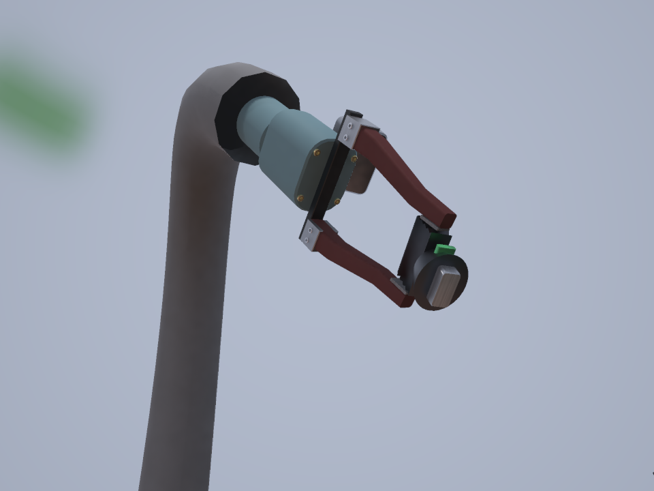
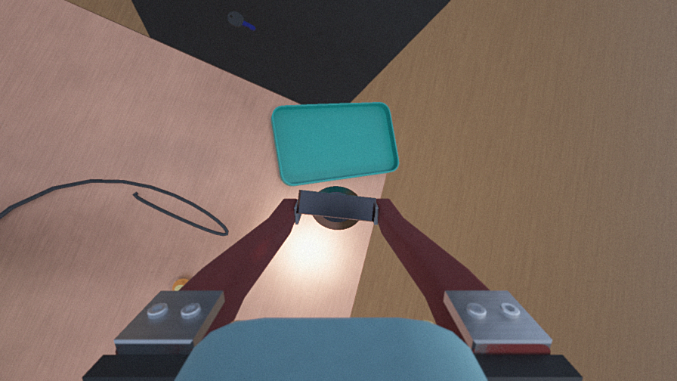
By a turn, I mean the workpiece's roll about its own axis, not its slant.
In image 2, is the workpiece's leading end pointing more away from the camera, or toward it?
away

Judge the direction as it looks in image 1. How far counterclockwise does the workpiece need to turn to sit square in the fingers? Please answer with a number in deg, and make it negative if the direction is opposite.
-6
